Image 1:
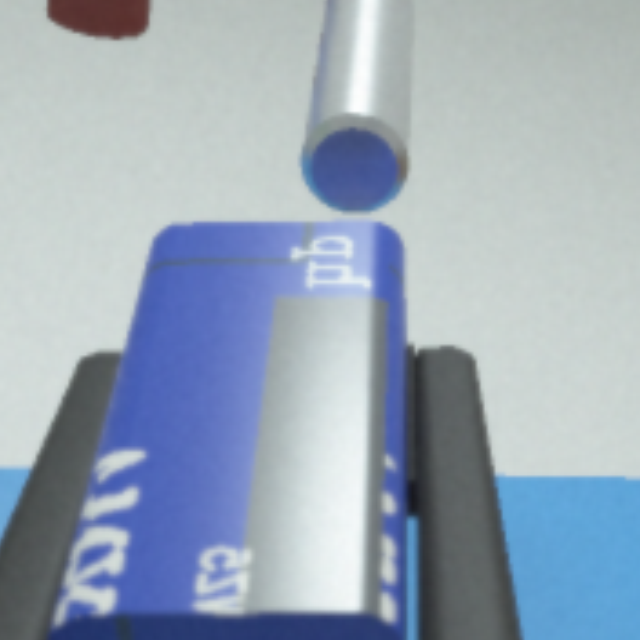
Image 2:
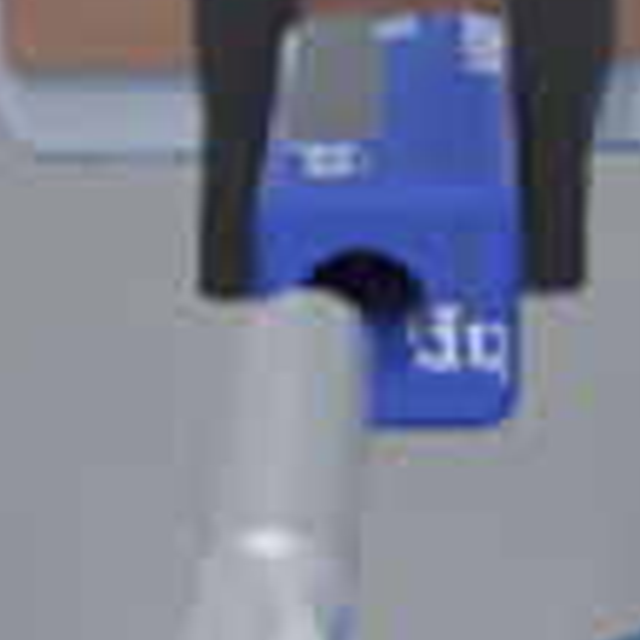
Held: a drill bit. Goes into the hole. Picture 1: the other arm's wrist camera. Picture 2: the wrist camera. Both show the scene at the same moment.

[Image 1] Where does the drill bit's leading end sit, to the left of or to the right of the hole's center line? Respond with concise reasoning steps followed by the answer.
Leading end at (354, 168), hole at (309, 317)
Gap along the axis ≈ 24.7 mm
Pushed straight in, it lands at (347, 272)
Its miss has a component of 34.6 px to the right
Scale that way ≈ 9.44 px/mm
Offset = 34.6 / 9.44 = 3.7 mm
Answer: right

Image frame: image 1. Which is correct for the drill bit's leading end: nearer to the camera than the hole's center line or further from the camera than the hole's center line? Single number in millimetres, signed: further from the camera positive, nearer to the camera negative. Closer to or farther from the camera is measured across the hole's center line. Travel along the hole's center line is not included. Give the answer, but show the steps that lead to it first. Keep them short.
Image 1: leading end at (354, 168), hole at (309, 317)
Image 2: leading end at (307, 354), hole at (362, 316)
Let g be the gap along the axis, d the offset away from image 1's camera, and s the offset to the right in image 1
s ≈ 3.7 mm
In image 1 it looks 17.7 mm out along the axis: 0.51 g - 0.86 d + 0.02 s = 17.7
In image 2 it looks 3.6 mm out along the axis: 0.34 g + 0.92 d + 0.2 s = 3.6
Solving: g = 24.5 mm, d = -6.0 mm
Answer: -6.0

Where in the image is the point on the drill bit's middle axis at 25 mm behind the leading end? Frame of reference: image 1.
(362, 85)

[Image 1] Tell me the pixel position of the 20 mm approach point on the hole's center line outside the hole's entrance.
(317, 229)

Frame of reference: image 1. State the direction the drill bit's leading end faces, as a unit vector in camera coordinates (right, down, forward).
[-0.01, 0.60, -0.80]

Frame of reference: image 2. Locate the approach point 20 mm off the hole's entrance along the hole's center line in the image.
(357, 392)

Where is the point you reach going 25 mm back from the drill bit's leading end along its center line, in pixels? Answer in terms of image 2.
(292, 466)

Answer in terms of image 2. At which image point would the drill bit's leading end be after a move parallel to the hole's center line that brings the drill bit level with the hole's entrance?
(317, 263)

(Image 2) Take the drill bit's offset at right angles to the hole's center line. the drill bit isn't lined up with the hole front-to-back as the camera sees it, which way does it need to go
back, away from the camera

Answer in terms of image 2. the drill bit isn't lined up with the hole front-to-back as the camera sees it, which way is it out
forward, toward the camera
